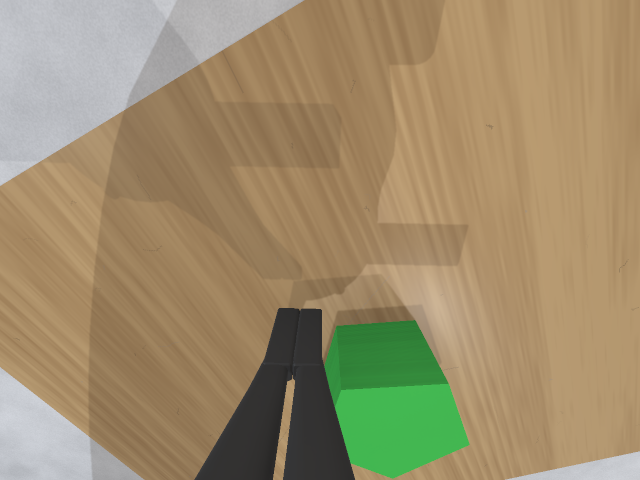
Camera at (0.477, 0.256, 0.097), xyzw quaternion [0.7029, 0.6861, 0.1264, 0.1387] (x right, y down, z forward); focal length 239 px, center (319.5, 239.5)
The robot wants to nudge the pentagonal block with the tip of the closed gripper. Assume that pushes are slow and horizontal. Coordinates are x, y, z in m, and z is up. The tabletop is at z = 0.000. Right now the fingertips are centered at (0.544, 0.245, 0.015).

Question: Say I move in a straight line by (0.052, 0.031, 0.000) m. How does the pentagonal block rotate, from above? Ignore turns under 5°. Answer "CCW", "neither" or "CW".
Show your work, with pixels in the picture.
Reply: The push goes from (300, 315) to (367, 398).
In the picture, it goes mostly down.
The center of mass is at (383, 393). Projected to the push's height, it's at (382, 389).
The push's line passes left of the center of mass.
Pushing down, left of the center of mass, turns it counterclockwise.
Answer: CCW

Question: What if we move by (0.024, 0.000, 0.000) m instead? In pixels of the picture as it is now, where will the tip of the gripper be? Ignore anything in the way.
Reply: (303, 357)
